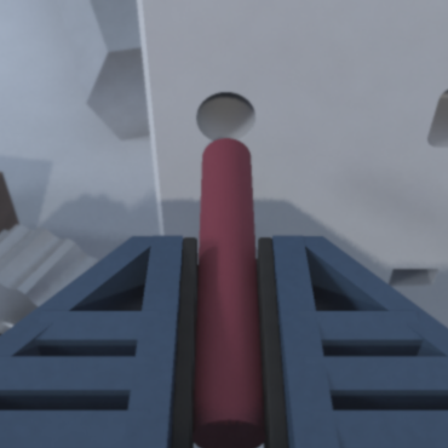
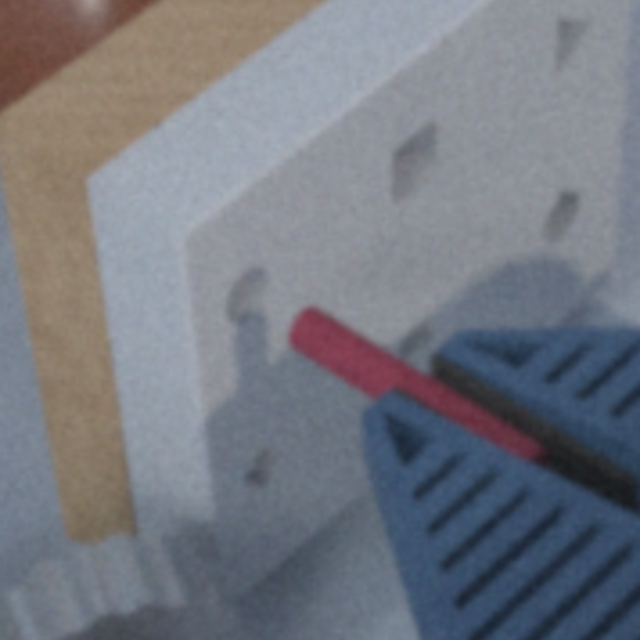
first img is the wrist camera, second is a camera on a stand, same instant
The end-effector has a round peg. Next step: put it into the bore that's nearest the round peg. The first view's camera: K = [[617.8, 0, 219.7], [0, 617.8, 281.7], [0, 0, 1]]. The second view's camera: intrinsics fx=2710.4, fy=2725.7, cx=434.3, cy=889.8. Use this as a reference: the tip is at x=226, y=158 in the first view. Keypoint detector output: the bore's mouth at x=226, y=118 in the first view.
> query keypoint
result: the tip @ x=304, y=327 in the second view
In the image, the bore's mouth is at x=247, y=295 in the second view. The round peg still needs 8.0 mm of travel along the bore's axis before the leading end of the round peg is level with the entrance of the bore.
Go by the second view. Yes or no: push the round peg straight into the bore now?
Yes. It's lined up and straight, so push it straight in.
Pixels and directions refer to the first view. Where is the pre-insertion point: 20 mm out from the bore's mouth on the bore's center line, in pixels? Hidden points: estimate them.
x=227, y=246
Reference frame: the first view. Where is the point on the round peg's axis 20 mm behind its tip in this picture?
x=227, y=312
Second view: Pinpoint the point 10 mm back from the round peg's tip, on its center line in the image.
x=376, y=372
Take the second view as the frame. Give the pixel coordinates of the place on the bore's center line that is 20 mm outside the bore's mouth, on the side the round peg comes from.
x=391, y=385
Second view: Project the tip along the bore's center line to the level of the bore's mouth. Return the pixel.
x=247, y=291
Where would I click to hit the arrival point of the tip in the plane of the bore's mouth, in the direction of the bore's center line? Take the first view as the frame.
x=226, y=114
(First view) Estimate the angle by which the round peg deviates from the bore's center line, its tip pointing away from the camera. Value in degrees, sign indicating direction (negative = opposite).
0
